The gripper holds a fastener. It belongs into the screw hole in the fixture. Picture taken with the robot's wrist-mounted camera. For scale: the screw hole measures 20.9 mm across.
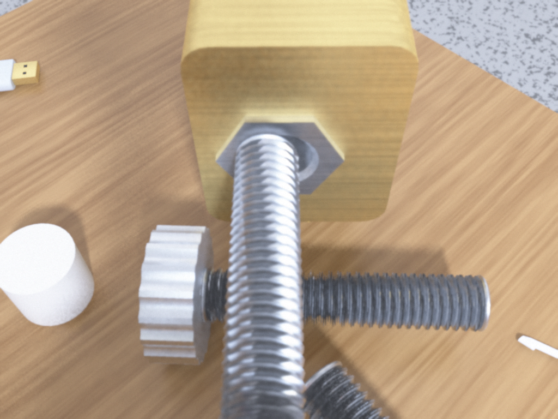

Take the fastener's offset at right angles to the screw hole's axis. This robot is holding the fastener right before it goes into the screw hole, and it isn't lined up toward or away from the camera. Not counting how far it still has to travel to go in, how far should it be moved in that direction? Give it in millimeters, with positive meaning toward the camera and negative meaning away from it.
-3.7 mm
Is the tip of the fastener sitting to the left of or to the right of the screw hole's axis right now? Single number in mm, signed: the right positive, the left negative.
-4.1
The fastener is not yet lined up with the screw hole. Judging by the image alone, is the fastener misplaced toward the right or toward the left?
Toward the left
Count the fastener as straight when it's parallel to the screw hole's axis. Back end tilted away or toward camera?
toward
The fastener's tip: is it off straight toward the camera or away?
Away, by 5°.
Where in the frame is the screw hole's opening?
(279, 161)
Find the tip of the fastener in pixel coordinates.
(266, 155)
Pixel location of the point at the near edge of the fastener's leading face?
(266, 134)
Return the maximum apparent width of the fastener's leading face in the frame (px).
57 px
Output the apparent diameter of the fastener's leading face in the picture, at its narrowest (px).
41 px
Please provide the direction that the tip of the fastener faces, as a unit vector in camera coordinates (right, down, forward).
[0.00, -0.77, 0.64]
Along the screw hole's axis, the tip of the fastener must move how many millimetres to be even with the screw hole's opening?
0.9 mm
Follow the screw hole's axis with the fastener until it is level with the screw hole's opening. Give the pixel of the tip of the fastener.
(266, 153)
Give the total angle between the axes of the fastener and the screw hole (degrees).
5°
